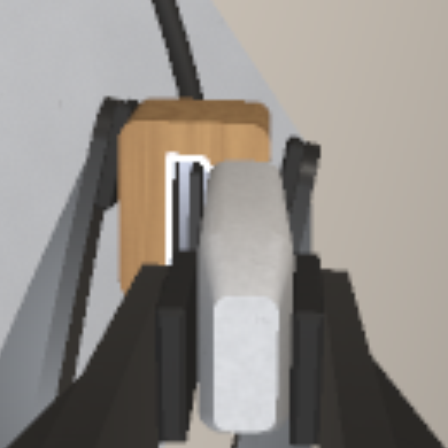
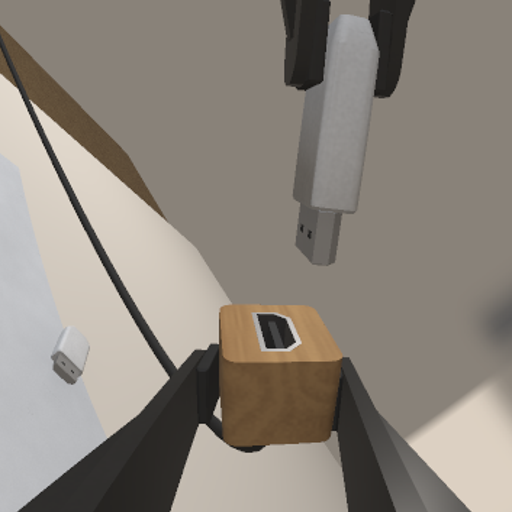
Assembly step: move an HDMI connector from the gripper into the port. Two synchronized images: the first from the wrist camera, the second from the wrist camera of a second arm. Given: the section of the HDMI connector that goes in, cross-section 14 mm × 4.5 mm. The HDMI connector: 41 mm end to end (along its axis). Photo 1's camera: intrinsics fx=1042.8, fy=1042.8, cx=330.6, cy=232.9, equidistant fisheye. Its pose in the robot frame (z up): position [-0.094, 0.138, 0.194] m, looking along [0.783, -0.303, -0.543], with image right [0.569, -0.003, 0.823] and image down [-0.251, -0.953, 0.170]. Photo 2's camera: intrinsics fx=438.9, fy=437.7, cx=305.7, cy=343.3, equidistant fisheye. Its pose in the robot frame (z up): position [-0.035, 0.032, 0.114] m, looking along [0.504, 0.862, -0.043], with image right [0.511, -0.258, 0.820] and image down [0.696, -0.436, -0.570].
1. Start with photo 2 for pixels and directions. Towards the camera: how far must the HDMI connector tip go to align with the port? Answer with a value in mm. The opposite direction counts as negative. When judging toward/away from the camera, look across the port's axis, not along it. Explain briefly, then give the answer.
Photo 2: tip at [315, 255], port at [275, 330]
Photo 1: tip at [243, 218], port at [193, 218]
Let g be the gap along the axis, d the offset away from photo 2's camera, and s the offset to the right in photo 2
s ≈ 5.7 mm
In photo 2 it looks 13.6 mm out along the axis: 0.91 g + 0.4 d - 0.02 s = 13.6
In photo 1 it looks -1.4 mm out along the axis: 0.3 g - 0.95 d - 0.03 s = -1.4
Solving: g = 12.7 mm, d = 5.3 mm
=> +5.3

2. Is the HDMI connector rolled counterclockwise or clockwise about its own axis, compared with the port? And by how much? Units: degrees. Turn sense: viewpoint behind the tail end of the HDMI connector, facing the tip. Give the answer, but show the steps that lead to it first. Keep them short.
Across its tip, its midline runs from [302, 254] to [327, 256]
Matched to the port, that would run from [302, 254] to [327, 256]
So it's rolled about 0°
=> 0°

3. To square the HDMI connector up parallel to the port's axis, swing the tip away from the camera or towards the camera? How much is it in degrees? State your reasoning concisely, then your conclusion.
Tip at [315, 255]
30 mm back along its center line: [337, 86]
If it were straight, that would be at [332, 85]
The difference has a component of 0.7 px away from the camera
At about 0.9 px/mm, that's 0.7 / 0.9 = 0.8 mm
Its tail end leans asin(0.8 / 30) = 2° that way, so its tip points towards the camera
=> 2° away

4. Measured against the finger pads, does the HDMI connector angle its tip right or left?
left

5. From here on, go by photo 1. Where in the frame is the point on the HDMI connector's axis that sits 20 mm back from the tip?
[243, 275]

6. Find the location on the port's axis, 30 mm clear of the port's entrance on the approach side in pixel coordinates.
[170, 304]

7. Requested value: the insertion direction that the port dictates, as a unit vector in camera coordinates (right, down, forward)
[-0.05, -0.30, 0.95]

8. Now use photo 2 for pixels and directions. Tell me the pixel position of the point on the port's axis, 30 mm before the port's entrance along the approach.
[289, 154]

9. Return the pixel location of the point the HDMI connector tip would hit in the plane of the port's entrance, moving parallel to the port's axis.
[308, 321]

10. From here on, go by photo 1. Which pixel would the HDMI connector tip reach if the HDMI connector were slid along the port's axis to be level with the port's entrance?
[246, 190]

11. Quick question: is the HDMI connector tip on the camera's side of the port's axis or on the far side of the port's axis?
camera's side

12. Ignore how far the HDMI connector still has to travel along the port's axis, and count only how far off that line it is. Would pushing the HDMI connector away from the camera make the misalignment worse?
No
